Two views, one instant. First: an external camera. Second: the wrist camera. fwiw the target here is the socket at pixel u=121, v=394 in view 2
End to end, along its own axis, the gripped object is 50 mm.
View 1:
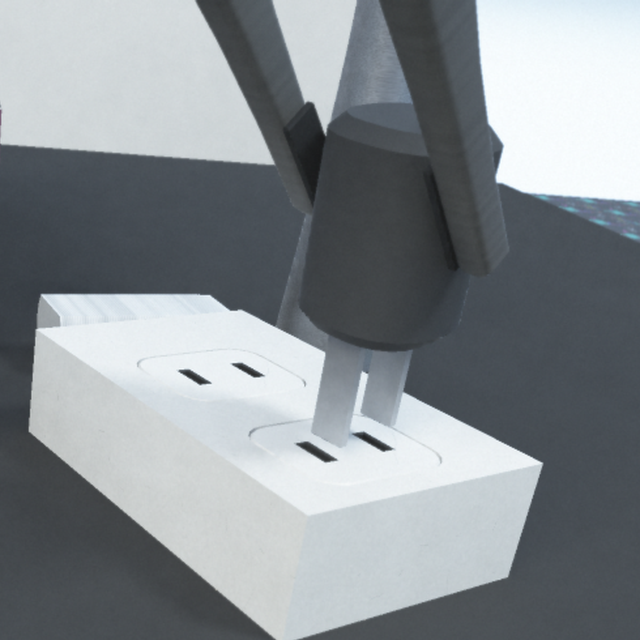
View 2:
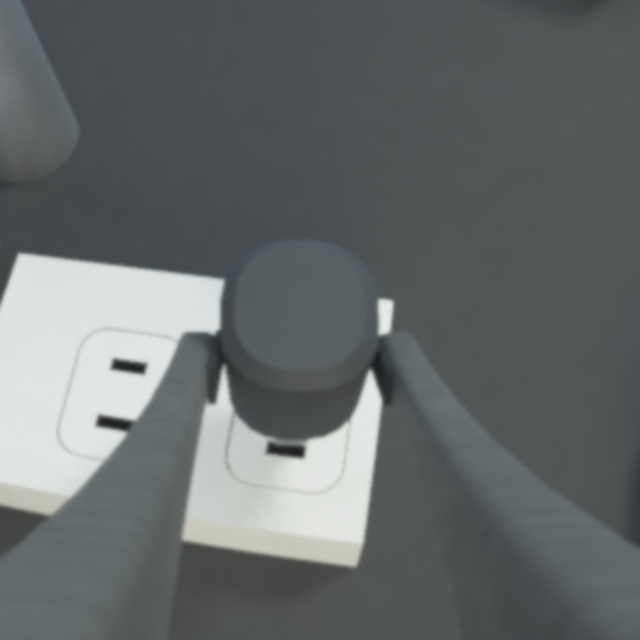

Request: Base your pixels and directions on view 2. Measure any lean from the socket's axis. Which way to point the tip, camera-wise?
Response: Toward the camera.

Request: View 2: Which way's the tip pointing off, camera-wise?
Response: Away from the camera.

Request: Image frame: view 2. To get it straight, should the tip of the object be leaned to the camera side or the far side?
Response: Lean it 5° to the camera side.

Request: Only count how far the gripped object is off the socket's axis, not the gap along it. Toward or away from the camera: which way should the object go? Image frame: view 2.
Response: Away from the camera

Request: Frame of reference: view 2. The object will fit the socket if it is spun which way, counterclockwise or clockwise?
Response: clockwise

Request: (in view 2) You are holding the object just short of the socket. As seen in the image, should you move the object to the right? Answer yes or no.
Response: No

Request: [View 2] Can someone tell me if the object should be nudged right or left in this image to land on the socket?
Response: It should be nudged left.
